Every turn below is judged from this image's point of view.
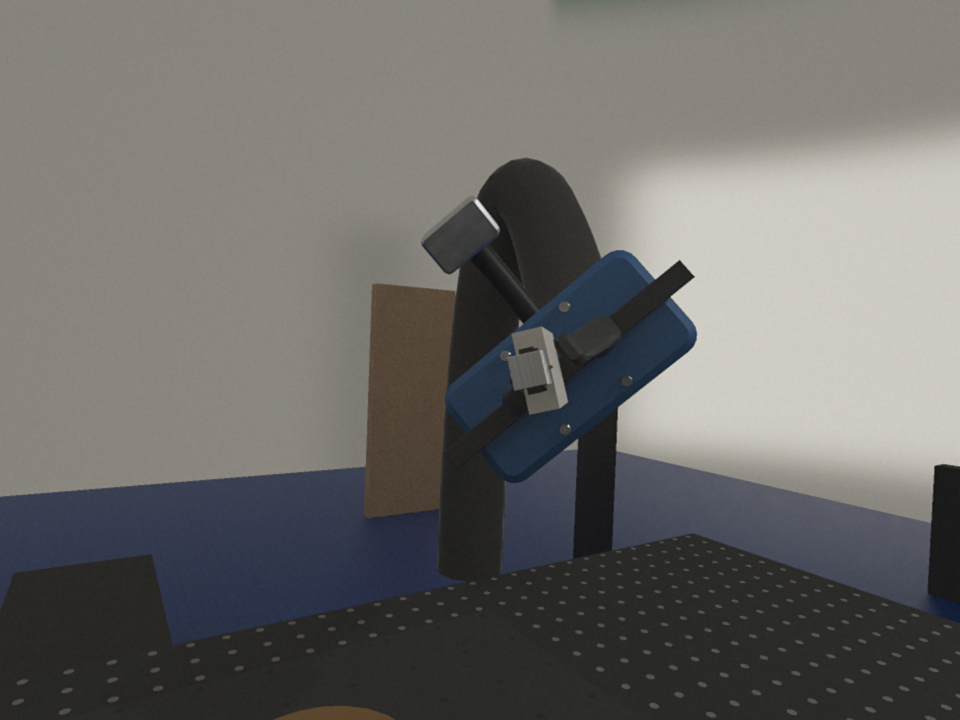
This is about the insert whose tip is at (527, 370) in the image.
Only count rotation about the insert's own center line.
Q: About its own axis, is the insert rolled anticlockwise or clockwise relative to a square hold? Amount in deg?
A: clockwise, 27°
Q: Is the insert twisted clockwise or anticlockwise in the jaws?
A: clockwise
